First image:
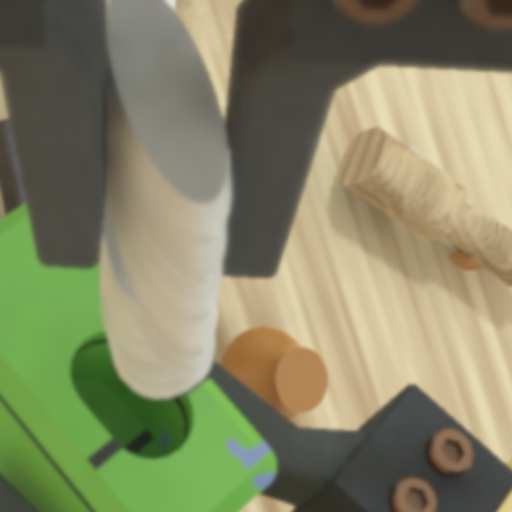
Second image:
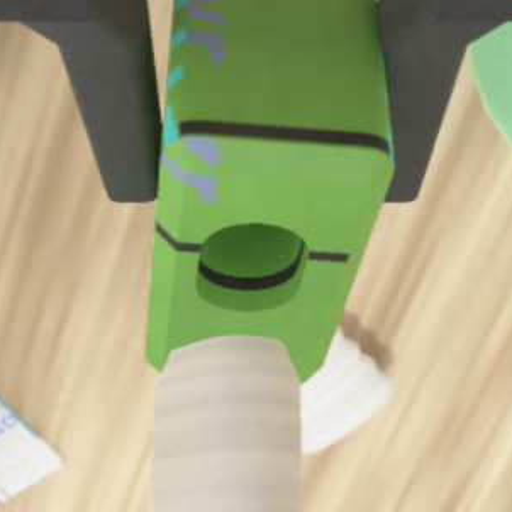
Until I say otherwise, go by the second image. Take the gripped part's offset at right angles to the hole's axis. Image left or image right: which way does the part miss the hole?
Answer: Image left
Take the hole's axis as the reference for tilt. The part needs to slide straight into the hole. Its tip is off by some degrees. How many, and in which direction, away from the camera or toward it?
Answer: 15 degrees, toward the camera.
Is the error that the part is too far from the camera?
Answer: Yes
